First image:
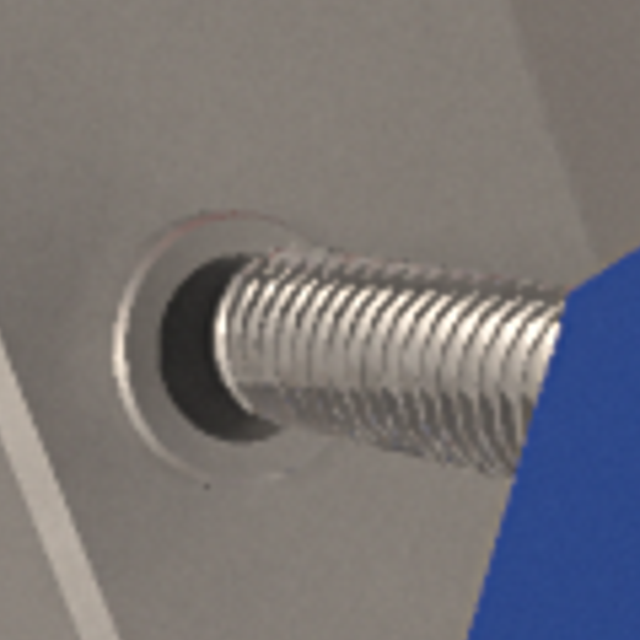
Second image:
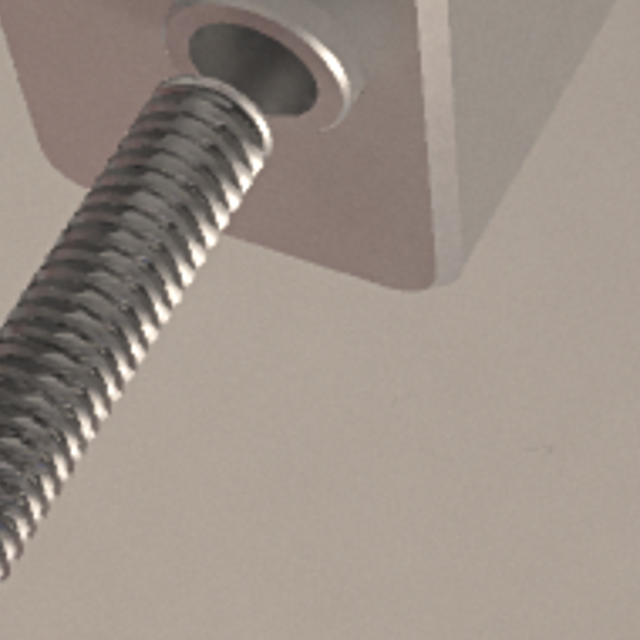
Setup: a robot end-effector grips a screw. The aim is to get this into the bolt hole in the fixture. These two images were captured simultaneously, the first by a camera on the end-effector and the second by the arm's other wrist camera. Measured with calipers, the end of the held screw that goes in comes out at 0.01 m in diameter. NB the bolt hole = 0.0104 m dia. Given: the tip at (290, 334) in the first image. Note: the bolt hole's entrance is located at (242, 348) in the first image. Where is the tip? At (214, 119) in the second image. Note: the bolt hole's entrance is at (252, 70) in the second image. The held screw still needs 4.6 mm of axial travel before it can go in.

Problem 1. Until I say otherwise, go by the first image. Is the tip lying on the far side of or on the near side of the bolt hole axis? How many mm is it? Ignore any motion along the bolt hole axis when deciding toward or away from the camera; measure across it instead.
far side, 1 mm
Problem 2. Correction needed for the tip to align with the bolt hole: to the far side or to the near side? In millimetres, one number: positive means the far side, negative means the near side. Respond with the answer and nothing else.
-1
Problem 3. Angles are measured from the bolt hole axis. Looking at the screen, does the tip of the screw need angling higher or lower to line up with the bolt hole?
Lower
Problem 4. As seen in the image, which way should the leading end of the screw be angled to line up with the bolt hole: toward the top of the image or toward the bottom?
bottom
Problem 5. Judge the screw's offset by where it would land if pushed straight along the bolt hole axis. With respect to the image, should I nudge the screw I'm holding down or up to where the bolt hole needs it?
down
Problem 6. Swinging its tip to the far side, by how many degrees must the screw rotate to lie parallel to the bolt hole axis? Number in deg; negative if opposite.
1
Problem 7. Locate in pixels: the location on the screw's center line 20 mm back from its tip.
(486, 373)
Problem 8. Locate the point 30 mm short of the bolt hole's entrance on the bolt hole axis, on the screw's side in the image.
(532, 343)
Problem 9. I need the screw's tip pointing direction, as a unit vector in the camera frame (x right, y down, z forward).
[-0.54, -0.07, 0.84]
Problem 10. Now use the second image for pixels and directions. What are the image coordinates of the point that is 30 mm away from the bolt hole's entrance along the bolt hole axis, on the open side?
(52, 395)
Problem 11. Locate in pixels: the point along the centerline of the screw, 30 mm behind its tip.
(17, 427)
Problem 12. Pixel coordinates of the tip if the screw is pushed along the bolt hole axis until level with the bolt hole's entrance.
(243, 71)
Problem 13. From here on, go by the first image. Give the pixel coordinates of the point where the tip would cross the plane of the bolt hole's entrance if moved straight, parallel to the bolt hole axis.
(251, 335)
